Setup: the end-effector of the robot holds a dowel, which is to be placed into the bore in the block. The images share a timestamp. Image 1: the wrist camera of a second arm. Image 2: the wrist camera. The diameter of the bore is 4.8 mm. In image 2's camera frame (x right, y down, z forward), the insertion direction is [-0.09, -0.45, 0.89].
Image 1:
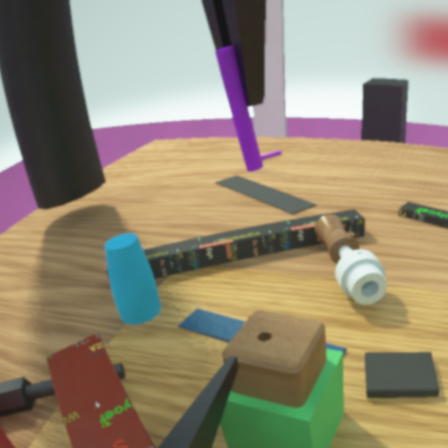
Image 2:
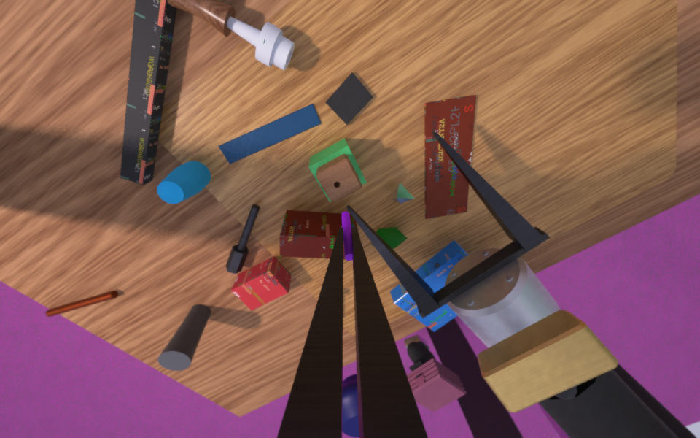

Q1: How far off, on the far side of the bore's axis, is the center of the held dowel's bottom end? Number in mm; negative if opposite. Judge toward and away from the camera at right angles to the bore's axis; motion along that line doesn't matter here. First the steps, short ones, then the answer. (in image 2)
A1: Image 2: leading end at [345, 214], bore at [337, 184]
Image 1: leading end at [255, 167], bore at [264, 336]
Let g be the gap along the axis, d the offset away from image 2's camera, and s the offset to the right in image 2
s ≈ 2.0 mm
In image 2 it looks 17.1 mm out along the axis: 0.34 g + 0.94 d - 0.01 s = 17.1
In image 1 it looks 43.6 mm out along the axis: 0.79 g - 0.4 d - 0.47 s = 43.6
Solving: g = 55.4 mm, d = -1.8 mm
Final answer: -1.8

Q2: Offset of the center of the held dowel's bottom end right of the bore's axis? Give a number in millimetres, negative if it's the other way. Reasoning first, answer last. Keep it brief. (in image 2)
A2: Leading end at [345, 214], bore at [337, 184]
Gap along the axis ≈ 55.4 mm
Pushed straight in, it lands at [339, 181]
Its miss has a component of 2.6 px right
Scale that way ≈ 1.33 px/mm
Offset = 2.6 / 1.33 = 2.0 mm
Final answer: 2.0

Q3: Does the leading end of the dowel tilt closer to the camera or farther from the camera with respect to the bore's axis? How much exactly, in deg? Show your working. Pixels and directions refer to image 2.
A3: If it were straight, the dowel would be seen about 27° from end-on
It's seen about 38° from end-on
Its tail end leans 38 - 27 = 11° farther from the camera, so its leading end points closer to the camera
Final answer: Closer, 11 deg

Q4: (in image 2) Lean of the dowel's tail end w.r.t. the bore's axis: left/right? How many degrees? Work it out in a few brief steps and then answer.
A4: Leading end at [345, 214]
30 mm back along its center line: [349, 253]
If it were straight, that would be at [351, 243]
The difference has a component of 3.3 px left
At about 2.16 px/mm, that's 3.3 / 2.16 = 1.5 mm
Its tail end leans asin(1.5 / 30) = 3° that way, so its leading end points right
Final answer: Left, 3 deg

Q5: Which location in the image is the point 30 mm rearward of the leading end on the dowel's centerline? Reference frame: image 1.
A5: [226, 58]

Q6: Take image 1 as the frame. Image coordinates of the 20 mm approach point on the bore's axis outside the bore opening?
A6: [257, 283]

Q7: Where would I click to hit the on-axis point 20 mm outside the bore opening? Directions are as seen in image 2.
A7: [338, 194]

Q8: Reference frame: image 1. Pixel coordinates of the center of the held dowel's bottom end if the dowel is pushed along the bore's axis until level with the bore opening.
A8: [273, 335]

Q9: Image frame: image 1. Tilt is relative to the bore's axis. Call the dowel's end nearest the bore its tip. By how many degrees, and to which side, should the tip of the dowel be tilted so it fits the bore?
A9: 10° to the left
